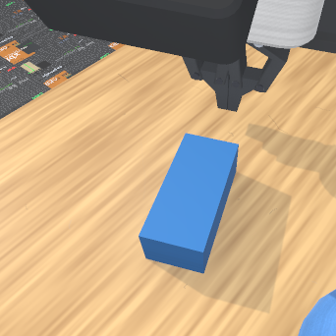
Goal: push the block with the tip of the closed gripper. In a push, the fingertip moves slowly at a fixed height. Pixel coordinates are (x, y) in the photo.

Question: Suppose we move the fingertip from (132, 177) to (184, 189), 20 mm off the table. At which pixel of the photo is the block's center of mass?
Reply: (194, 199)

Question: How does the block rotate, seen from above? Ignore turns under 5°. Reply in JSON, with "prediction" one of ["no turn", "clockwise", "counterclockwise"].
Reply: {"prediction": "no turn"}
